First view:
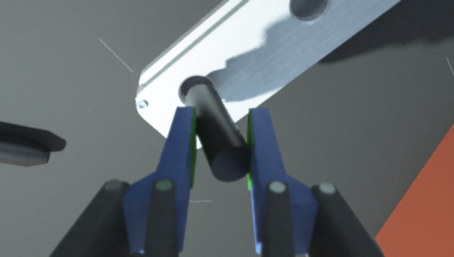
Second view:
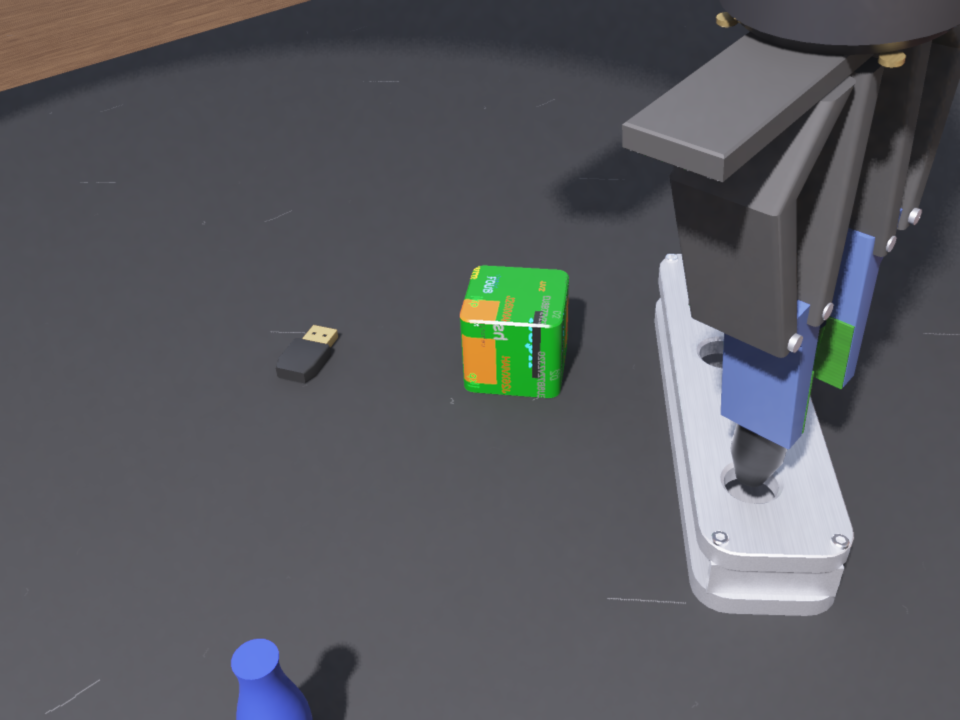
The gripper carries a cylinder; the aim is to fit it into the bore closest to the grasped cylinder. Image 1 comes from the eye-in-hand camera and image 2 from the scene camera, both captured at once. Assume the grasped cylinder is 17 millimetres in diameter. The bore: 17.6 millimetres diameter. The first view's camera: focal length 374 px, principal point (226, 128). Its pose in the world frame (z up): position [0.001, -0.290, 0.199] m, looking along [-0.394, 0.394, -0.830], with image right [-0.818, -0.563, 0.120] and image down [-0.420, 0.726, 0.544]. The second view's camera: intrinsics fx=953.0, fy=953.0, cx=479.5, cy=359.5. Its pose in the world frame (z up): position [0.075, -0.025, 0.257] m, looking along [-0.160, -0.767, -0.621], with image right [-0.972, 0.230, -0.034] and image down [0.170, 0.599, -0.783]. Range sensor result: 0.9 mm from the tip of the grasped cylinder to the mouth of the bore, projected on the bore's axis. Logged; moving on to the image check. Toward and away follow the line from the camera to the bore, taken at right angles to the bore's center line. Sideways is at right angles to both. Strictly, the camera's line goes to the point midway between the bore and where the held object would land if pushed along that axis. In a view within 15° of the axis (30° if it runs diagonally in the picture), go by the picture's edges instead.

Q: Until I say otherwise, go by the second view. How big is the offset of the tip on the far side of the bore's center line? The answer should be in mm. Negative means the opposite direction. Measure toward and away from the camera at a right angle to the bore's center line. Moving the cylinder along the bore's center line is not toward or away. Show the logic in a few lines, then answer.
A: The second view: tip at (749, 478), bore at (751, 481)
The first view: tip at (197, 91), bore at (197, 92)
Let g be the gap along the axis, d the offset away from the second view's camera, and s the offset to the right in the second view
s ≈ -0.8 mm
In the second view it looks 0.8 mm out along the axis: 0.72 g + 0.7 d = 0.8
In the first view it looks 0.0 mm across the axis (right is positive): 0.95 d + 0.31 s = 0.0
Solving: g = 0.9 mm, d = 0.3 mm
=> 0.3
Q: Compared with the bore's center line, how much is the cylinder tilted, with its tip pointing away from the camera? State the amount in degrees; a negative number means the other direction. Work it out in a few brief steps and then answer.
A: If it were straight, the cylinder would be seen about 46° from end-on
It's seen about 55° from end-on
Its tail end leans 55 - 46 = 9° away from the camera, so its tip points towards the camera
=> -9
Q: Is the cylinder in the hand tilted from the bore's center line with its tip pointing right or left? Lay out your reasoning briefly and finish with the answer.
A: Tip at (749, 478)
10 mm back along its center line: (756, 453)
If it were straight, that would be at (754, 456)
The difference has a component of 2.1 px right
At about 3.25 px/mm, that's 2.1 / 3.25 = 0.6 mm
Its tail end leans asin(0.6 / 10) = 3° that way, so its tip points left
=> Left
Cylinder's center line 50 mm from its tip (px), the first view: (225, 148)
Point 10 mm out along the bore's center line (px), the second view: (756, 459)
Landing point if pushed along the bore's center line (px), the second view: (749, 480)
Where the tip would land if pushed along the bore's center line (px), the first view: (197, 90)
